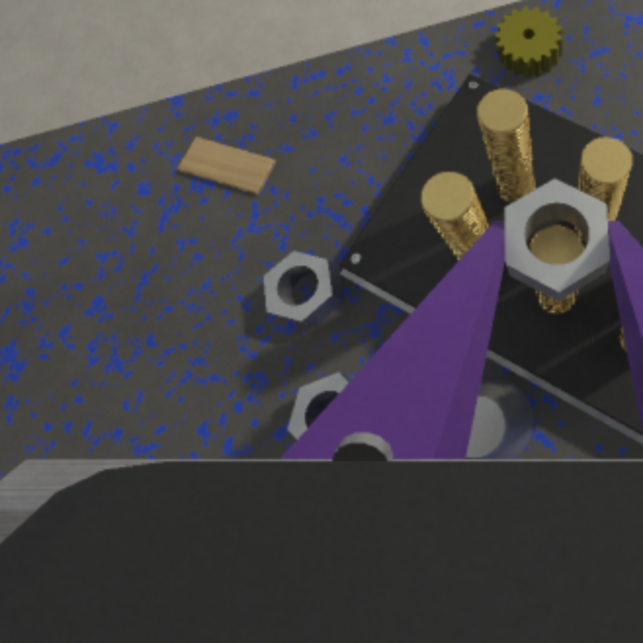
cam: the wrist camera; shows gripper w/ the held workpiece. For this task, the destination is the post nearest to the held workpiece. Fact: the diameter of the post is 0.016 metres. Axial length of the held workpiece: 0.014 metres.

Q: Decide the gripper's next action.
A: It's lined up and straight, so slide it straight on.
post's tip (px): (556, 251)
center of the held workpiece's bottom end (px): (556, 247)
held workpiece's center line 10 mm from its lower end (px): (556, 237)
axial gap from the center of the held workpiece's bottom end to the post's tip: 0.34 cm
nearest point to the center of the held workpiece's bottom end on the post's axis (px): (556, 248)
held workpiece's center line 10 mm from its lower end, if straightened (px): (556, 237)
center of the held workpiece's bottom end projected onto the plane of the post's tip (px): (556, 251)
